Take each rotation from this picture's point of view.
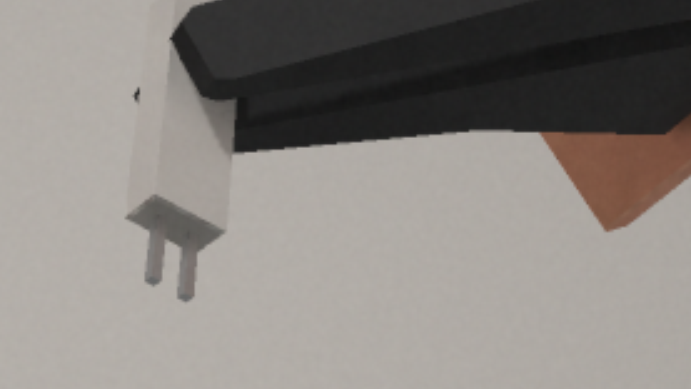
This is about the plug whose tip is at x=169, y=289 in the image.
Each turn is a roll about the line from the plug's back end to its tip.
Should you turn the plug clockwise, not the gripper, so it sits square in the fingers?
No
